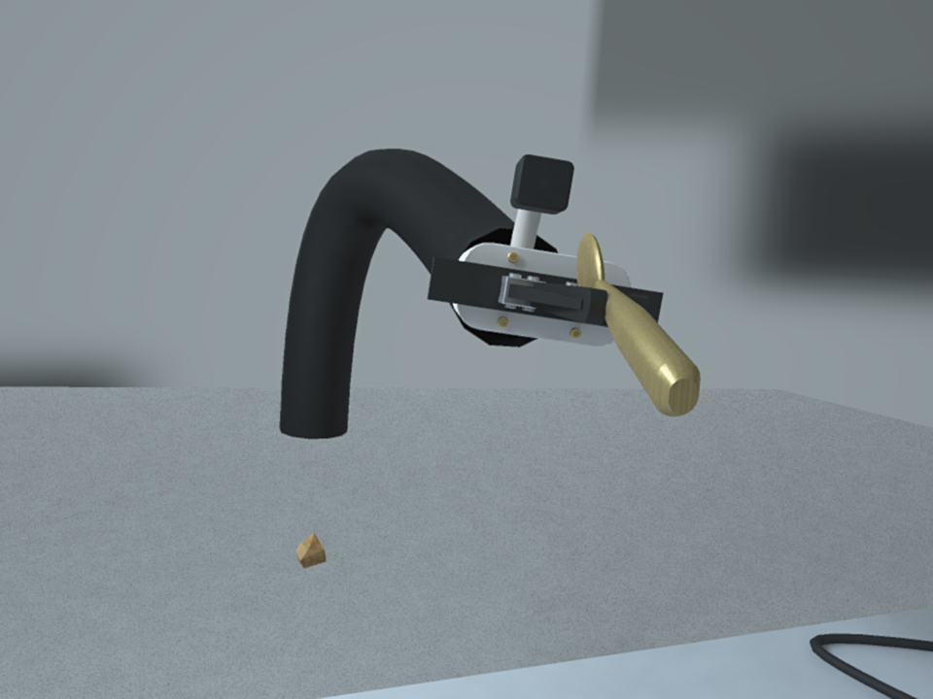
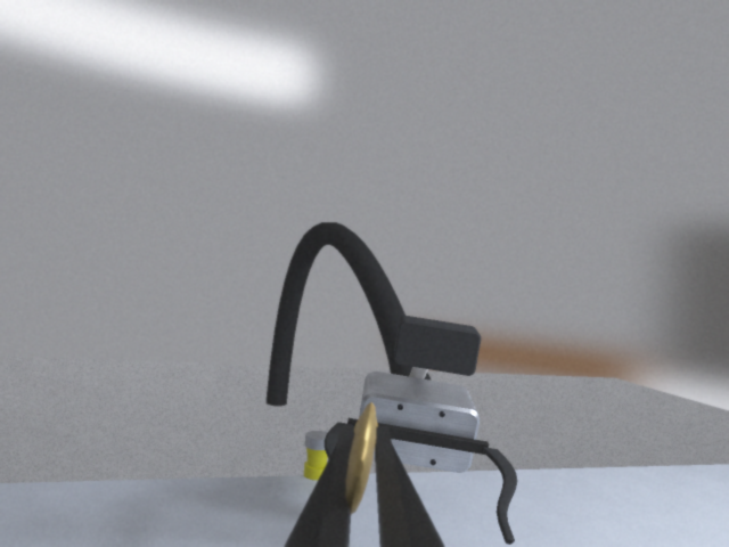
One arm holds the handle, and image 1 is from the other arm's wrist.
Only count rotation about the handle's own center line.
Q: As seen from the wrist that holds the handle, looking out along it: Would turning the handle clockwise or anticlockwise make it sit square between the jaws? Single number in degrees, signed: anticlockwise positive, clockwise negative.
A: 11.1
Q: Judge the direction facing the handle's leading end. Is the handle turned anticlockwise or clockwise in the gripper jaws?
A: Anticlockwise
